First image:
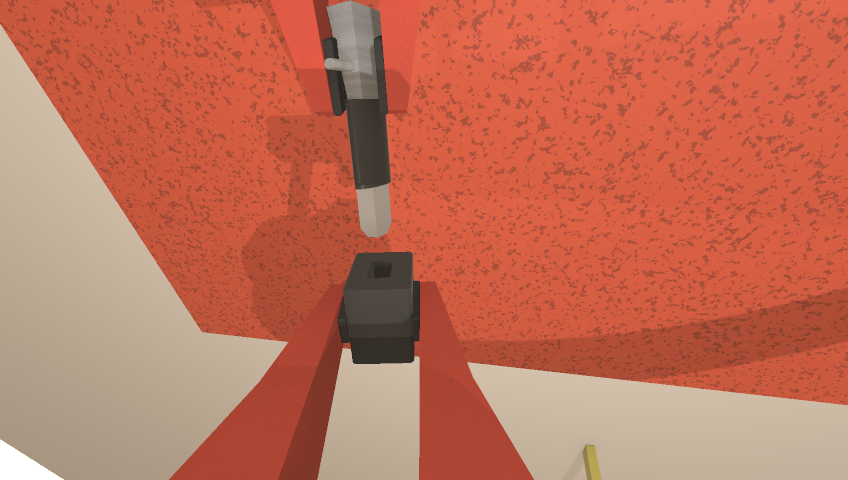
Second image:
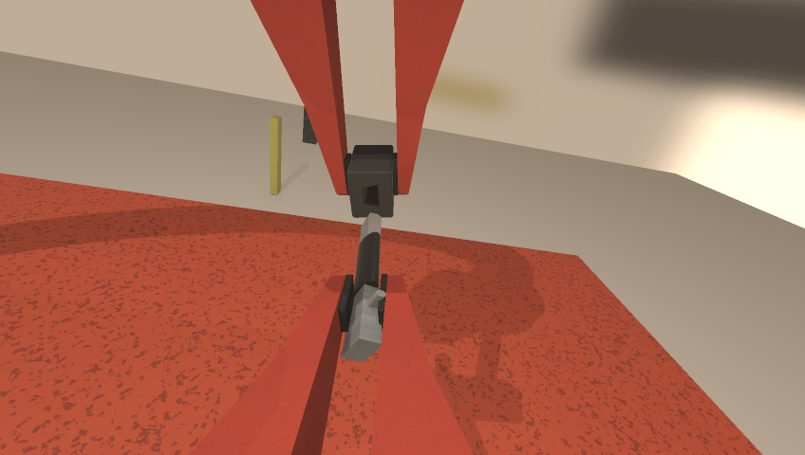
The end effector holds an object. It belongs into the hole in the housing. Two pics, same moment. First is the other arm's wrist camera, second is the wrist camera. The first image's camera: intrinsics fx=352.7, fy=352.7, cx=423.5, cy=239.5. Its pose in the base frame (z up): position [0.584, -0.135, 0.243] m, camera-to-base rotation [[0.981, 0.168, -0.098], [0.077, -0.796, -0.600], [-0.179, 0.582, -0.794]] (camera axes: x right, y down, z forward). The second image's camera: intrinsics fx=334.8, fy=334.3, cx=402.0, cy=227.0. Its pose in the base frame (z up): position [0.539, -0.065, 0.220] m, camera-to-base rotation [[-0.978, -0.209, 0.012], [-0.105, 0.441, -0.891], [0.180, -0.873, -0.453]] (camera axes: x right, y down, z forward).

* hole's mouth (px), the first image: (380, 269)
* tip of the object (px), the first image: (378, 234)
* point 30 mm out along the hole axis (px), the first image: (373, 182)
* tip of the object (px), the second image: (371, 217)
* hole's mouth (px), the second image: (370, 196)
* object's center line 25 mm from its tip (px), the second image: (368, 258)
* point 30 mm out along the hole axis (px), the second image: (365, 236)
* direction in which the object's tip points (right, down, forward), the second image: [-0.02, -0.70, 0.72]
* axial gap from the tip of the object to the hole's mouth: 10.8 mm
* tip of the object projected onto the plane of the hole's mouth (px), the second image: (372, 204)
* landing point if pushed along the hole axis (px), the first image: (380, 262)

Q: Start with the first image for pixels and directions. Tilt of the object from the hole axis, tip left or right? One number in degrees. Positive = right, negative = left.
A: 1

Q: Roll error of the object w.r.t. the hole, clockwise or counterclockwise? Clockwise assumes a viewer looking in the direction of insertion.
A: clockwise

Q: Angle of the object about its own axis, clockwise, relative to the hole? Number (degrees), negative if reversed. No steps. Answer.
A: 30

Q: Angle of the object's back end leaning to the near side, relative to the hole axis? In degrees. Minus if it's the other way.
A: -5

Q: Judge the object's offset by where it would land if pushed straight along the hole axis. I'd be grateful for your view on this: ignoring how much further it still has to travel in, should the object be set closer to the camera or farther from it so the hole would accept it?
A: closer

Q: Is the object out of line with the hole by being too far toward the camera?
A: No

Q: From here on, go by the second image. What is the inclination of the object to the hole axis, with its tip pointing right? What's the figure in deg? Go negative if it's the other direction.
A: -2
